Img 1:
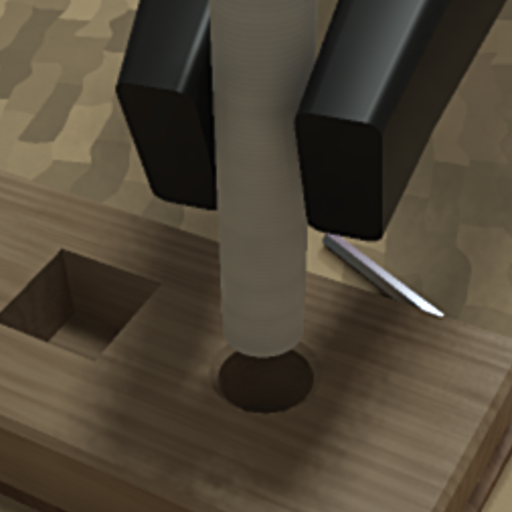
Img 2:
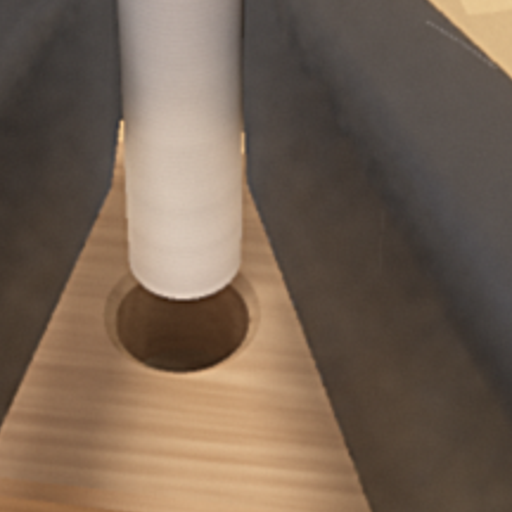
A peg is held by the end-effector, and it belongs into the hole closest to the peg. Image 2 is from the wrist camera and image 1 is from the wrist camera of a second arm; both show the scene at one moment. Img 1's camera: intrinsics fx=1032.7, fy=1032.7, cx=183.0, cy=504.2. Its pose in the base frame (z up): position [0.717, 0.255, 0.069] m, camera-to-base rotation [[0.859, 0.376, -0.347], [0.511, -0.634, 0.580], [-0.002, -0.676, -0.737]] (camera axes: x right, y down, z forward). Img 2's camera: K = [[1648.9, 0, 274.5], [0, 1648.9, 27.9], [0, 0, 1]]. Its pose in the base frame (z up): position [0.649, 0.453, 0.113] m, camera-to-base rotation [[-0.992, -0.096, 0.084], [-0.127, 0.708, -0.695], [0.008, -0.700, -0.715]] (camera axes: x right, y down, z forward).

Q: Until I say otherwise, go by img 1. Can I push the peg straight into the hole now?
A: Yes. It's lined up and straight, so push it straight in.
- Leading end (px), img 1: (263, 328)
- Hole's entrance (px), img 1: (265, 372)
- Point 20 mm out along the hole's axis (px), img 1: (266, 261)
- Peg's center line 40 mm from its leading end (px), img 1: (263, 46)
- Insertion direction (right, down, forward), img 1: [0.06, 0.60, 0.80]
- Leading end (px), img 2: (185, 256)
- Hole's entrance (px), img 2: (182, 312)
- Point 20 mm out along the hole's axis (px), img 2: (179, 170)
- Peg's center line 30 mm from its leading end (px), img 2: (181, 18)
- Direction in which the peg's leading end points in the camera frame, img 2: [-0.02, 0.78, 0.63]
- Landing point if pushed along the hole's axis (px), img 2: (186, 312)
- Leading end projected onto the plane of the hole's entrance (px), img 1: (263, 371)

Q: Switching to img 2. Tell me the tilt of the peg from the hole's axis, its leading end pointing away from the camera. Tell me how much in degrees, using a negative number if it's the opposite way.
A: 0
